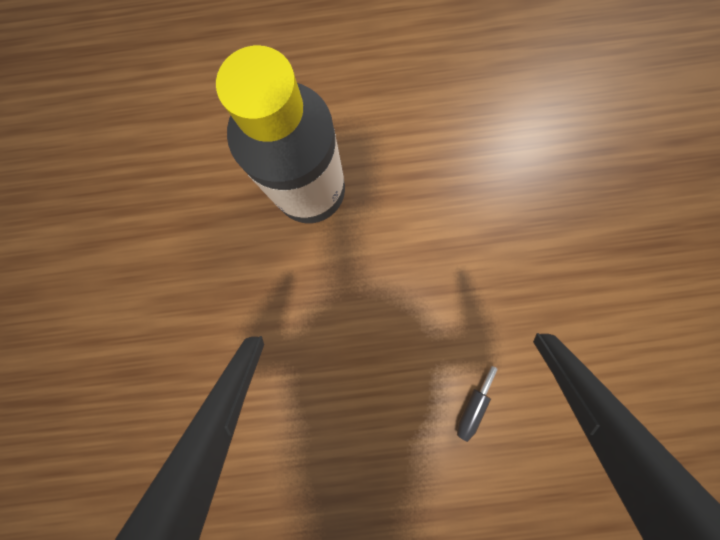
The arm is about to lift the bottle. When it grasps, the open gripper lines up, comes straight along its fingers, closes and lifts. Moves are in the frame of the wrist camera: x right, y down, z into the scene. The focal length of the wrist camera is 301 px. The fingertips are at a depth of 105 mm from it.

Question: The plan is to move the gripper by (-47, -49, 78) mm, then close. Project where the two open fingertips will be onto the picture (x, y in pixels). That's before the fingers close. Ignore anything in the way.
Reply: (226, 230) and (381, 227)

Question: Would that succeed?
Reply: No.

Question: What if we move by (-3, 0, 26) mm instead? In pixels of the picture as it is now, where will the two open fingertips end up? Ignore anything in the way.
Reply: (274, 326) and (491, 323)

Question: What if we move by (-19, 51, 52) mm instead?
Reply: (258, 414) and (438, 413)

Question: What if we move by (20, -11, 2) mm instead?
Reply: (320, 307) and (588, 304)

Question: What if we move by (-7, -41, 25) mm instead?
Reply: (266, 231) and (484, 227)

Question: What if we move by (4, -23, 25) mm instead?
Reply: (292, 274) and (510, 270)

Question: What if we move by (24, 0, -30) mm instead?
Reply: (321, 367) and (705, 364)

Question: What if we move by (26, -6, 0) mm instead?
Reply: (336, 321) and (609, 318)

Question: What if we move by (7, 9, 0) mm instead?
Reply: (283, 365) and (554, 363)
